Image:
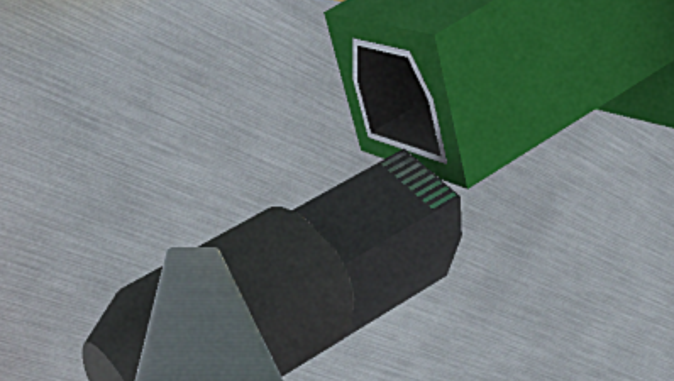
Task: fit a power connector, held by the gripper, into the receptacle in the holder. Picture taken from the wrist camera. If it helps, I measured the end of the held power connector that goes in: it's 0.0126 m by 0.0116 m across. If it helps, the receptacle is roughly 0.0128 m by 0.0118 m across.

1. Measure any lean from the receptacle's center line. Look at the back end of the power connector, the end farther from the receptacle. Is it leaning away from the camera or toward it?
Toward it
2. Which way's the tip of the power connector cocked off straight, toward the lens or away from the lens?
Away
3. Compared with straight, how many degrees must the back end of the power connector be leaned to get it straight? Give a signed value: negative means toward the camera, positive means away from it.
+7°
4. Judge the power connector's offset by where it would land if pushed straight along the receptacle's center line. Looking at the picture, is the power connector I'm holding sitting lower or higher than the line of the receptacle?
lower
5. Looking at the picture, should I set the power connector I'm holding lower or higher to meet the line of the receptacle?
higher
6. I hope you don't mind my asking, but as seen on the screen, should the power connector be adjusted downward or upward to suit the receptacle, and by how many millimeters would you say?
Upward, 12 mm
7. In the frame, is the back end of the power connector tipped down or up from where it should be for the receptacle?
up
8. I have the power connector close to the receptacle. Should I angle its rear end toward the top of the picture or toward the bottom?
Bottom
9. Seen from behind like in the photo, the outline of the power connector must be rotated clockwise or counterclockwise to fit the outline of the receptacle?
counterclockwise
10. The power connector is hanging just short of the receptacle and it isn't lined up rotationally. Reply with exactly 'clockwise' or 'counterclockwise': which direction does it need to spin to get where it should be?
counterclockwise
